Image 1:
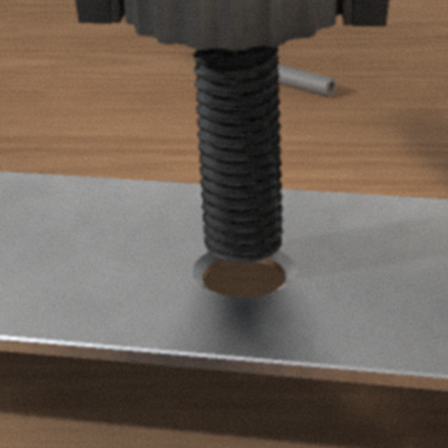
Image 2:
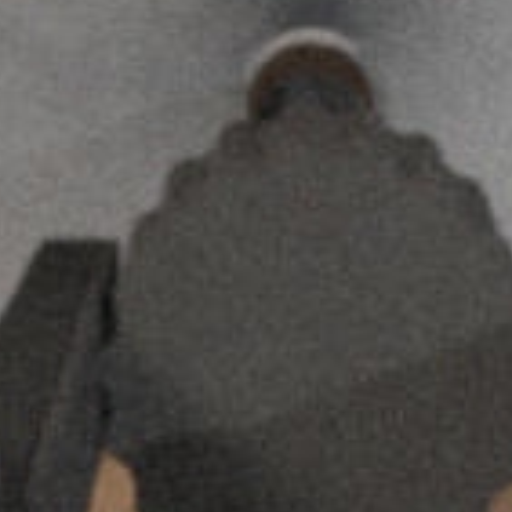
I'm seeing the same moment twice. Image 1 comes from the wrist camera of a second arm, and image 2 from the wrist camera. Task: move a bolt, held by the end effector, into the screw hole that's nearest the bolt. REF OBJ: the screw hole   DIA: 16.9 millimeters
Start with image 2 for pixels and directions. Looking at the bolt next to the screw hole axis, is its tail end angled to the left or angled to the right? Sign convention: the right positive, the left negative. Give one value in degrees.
1

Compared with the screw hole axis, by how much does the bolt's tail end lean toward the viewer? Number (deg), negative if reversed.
2

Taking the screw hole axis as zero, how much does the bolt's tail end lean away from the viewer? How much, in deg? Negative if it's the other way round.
-2
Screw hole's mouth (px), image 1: (244, 269)
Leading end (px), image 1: (243, 244)
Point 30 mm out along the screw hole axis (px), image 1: (240, 130)
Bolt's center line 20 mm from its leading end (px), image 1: (240, 153)
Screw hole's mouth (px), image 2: (310, 108)
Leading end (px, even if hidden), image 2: (311, 132)
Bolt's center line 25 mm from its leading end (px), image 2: (314, 210)
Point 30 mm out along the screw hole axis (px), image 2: (311, 206)
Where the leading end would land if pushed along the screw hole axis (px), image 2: (311, 117)
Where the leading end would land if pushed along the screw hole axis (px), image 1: (244, 266)

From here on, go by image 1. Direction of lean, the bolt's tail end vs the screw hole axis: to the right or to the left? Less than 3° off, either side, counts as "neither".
neither
